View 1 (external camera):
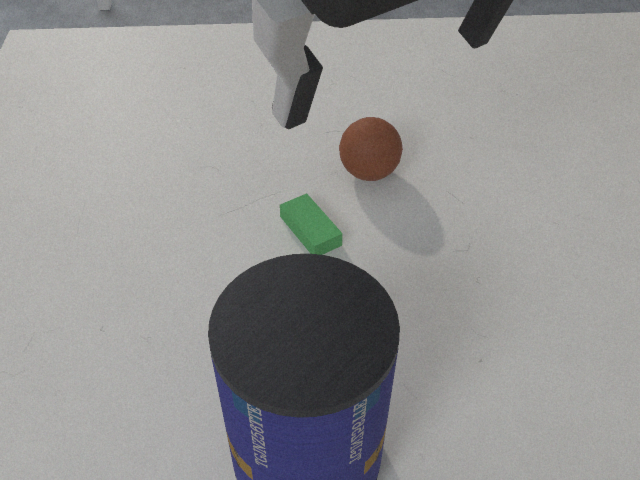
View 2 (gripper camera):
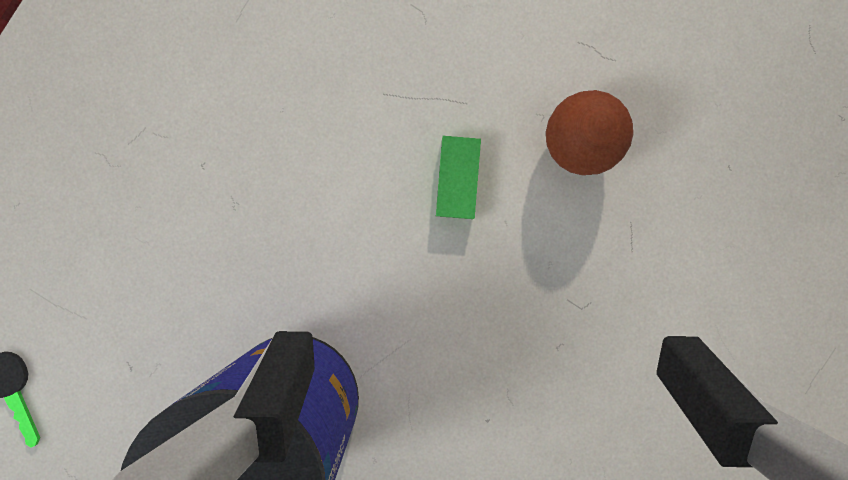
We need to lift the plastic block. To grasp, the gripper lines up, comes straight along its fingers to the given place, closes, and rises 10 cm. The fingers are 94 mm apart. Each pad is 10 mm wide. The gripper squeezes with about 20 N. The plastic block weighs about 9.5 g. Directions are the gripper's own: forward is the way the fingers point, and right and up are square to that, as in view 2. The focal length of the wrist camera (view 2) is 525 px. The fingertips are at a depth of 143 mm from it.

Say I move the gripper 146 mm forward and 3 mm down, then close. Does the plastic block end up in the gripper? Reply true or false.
false
